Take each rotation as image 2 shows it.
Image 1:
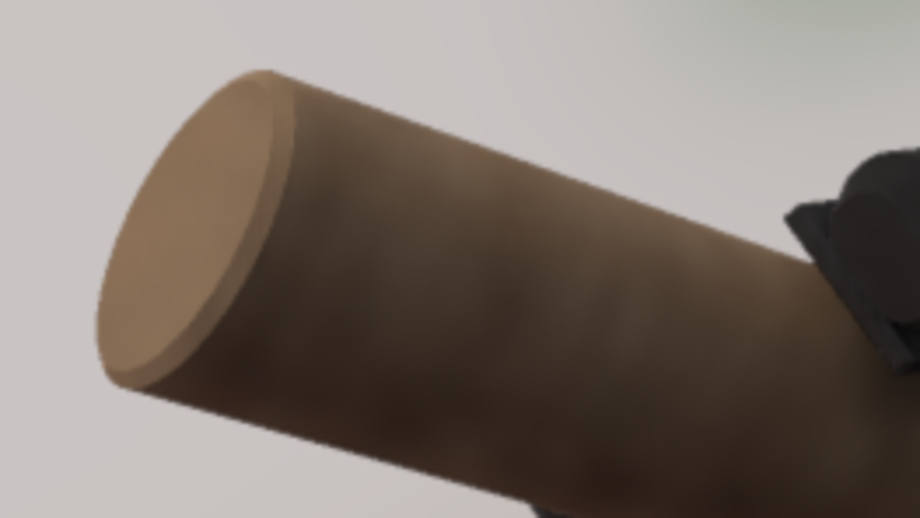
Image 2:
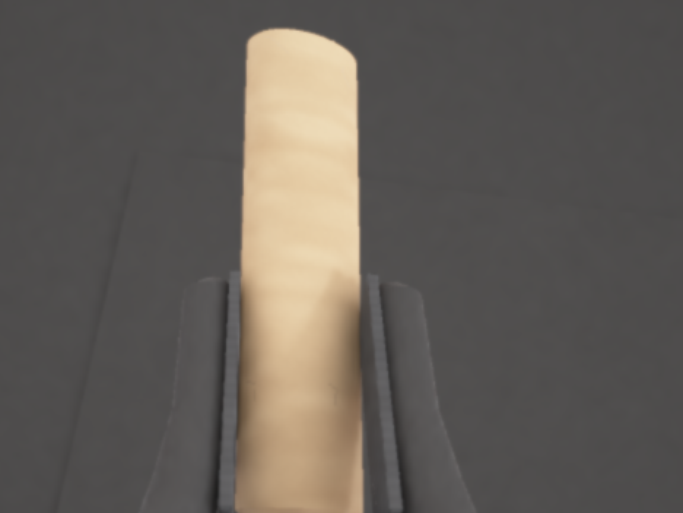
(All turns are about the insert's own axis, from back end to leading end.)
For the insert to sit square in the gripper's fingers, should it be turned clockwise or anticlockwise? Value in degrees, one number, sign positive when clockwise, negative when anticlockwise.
-22
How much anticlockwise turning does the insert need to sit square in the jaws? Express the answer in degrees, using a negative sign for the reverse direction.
22
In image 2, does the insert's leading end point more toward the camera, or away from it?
Away
